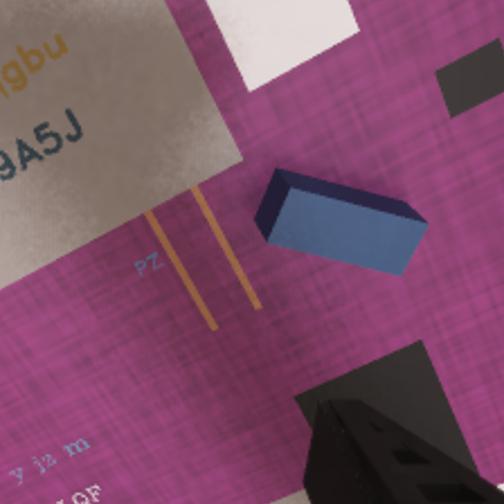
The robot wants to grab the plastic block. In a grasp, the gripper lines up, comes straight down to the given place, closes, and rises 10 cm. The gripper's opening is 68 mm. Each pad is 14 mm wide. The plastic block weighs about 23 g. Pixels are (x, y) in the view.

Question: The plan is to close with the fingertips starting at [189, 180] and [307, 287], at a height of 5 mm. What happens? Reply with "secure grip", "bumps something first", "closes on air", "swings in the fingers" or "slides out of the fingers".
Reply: slides out of the fingers
